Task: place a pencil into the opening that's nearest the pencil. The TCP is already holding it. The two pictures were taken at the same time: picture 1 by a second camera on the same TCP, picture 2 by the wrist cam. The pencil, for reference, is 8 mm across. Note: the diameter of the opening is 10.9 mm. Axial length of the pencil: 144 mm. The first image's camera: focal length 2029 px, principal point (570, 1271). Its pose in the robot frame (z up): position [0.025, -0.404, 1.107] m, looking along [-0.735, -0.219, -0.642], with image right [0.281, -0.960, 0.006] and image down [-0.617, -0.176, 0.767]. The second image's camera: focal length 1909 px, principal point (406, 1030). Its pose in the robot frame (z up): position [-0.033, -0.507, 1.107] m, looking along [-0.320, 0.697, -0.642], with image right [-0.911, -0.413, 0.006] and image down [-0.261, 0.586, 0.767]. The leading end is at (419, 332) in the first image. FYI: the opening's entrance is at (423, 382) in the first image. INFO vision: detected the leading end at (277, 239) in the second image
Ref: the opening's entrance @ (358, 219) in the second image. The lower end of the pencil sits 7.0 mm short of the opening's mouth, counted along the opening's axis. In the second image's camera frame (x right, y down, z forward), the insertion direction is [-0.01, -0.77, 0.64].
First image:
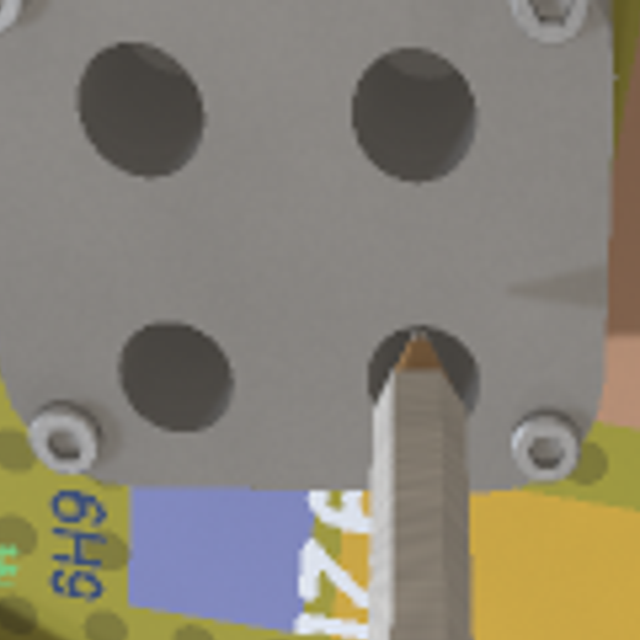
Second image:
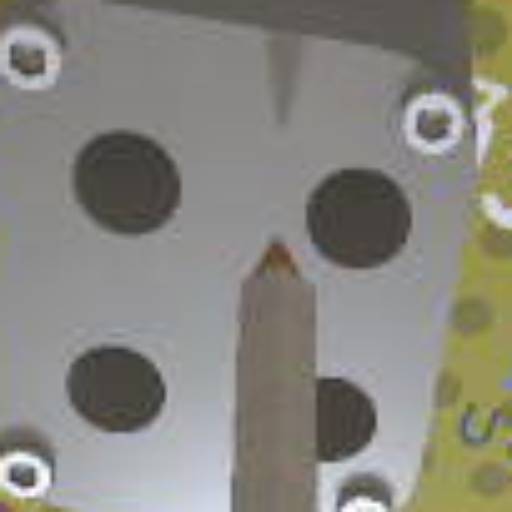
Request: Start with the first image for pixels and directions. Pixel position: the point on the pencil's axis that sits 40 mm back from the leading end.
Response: (420, 585)
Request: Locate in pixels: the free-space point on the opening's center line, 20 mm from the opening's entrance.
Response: (414, 491)
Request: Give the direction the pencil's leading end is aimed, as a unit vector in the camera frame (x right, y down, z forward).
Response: [-0.05, -0.78, 0.62]
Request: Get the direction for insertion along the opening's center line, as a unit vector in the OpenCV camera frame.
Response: [-0.01, -0.77, 0.64]
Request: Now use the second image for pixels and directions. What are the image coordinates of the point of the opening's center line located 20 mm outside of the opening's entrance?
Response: (356, 321)
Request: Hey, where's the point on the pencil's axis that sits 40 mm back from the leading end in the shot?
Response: (274, 452)
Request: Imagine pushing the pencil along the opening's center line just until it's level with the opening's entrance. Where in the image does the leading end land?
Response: (279, 206)
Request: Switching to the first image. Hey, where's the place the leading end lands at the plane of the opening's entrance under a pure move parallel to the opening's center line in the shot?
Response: (422, 297)
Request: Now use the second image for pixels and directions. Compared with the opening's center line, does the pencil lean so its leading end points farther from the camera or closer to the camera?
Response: Farther
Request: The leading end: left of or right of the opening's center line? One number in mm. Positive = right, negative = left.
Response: -8.1
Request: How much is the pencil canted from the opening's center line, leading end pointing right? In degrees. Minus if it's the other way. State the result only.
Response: -2
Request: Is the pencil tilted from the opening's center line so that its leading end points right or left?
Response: Left
